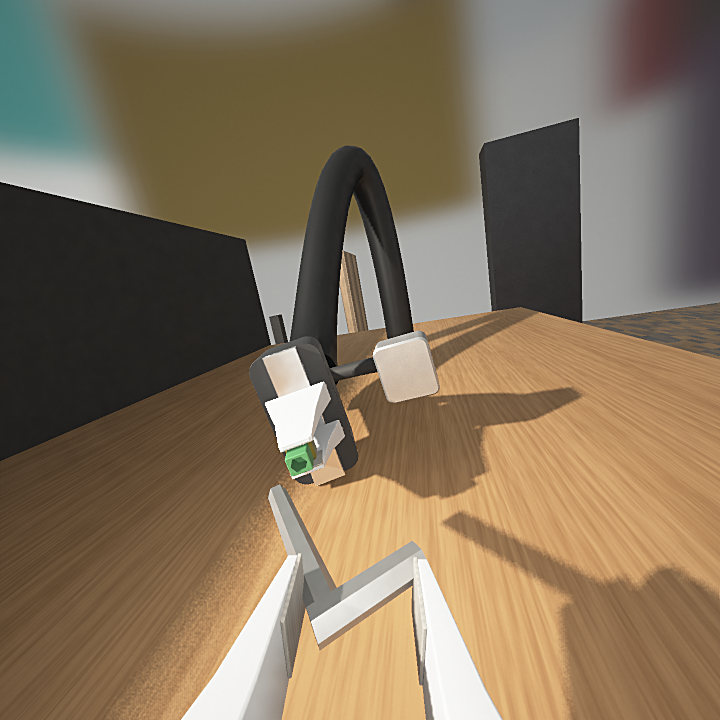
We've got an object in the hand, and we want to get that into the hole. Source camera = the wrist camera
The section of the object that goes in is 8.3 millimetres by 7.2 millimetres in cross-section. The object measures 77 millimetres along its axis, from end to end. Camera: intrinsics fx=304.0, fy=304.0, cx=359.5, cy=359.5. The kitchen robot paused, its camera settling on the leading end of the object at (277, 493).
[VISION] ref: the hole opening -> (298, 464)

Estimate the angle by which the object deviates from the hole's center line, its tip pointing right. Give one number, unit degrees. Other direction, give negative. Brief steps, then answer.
Tip at (277, 493)
50 mm back along its center line: (304, 558)
If it were straight, that would be at (252, 598)
The difference has a component of 44.4 px right
At about 3.49 px/mm, that's 44.4 / 3.49 = 12.7 mm
Its tail end leans asin(12.7 / 50) = 15° that way, so its tip points left
So: -15
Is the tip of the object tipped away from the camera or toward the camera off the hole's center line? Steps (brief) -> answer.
Tip at (277, 493)
50 mm back along its center line: (304, 558)
If it were straight, that would be at (252, 598)
The difference has a component of 35.2 px toward the camera
At about 3.04 px/mm, that's 35.2 / 3.04 = 11.6 mm
Its tail end leans asin(11.6 / 50) = 13° that way, so its tip points away from the camera
So: away
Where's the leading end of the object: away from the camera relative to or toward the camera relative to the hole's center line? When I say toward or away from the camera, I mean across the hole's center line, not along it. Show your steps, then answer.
Tip at (277, 493), hole at (298, 464)
Gap along the axis ≈ 15.5 mm
Pushed straight in, it lands at (281, 474)
Its miss has a component of 12.2 px away from the camera
Scale that way ≈ 1.88 px/mm
Offset = 12.2 / 1.88 = 6.5 mm
So: away
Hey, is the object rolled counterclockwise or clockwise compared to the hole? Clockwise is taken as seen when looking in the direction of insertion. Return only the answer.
clockwise
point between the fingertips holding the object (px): (357, 581)
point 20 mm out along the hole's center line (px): (295, 488)
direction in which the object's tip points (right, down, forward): [-0.41, 0.02, 0.91]
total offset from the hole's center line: 9.8 mm
